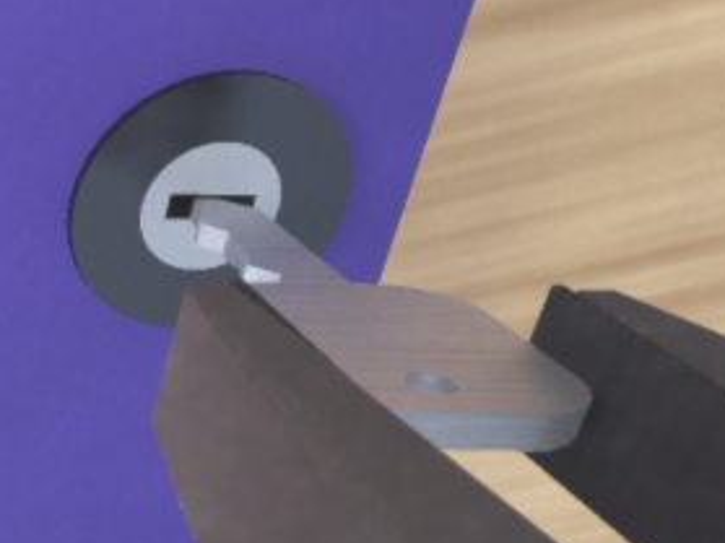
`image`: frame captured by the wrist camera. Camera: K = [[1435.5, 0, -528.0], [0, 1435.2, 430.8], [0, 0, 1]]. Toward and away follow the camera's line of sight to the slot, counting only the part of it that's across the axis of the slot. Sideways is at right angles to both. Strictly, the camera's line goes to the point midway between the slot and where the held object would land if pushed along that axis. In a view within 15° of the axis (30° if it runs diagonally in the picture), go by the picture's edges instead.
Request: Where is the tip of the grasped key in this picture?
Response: (204, 209)
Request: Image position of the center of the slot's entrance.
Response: (210, 207)
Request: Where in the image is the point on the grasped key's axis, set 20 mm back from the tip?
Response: (287, 282)
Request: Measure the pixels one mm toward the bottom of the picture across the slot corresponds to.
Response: 10.1
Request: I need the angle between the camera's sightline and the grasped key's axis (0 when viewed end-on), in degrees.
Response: 32
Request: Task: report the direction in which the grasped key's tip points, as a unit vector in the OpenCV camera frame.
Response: [0.04, -0.49, 0.87]
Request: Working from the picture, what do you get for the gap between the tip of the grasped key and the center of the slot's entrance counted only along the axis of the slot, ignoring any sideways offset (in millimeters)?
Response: 0.1
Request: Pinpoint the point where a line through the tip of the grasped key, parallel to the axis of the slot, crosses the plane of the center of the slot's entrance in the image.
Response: (203, 209)
